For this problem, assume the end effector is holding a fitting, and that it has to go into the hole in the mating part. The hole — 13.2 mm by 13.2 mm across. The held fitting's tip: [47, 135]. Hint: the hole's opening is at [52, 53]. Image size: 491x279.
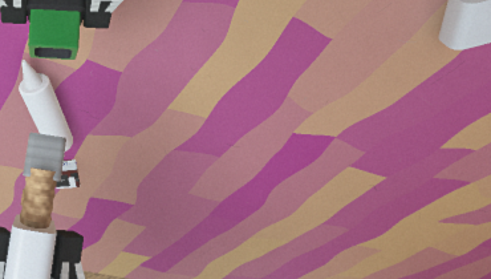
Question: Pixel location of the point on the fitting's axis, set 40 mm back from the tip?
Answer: [30, 252]
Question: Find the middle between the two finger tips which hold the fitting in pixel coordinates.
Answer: [33, 231]
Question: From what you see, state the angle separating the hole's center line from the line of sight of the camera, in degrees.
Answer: 75°
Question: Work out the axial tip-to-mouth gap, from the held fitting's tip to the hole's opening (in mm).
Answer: 28.9 mm
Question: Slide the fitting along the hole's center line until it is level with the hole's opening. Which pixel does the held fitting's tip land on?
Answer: [52, 56]
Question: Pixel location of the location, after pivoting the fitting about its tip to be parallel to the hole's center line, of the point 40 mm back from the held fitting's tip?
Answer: [40, 254]
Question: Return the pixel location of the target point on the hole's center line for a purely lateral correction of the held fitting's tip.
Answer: [47, 134]
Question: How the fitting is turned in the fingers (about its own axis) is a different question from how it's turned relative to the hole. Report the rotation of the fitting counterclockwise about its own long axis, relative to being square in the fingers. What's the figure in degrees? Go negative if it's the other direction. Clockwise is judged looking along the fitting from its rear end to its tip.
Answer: 26
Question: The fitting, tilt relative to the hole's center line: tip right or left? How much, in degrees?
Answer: Right, 5°
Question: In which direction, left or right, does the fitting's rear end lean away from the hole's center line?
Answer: Left
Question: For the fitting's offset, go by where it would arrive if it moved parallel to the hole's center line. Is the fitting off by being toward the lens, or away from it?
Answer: Away from the lens, 4.8 mm.
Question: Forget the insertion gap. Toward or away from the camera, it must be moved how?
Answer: Toward the camera
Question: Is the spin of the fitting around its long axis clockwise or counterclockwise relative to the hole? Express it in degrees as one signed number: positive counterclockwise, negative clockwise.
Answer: -1
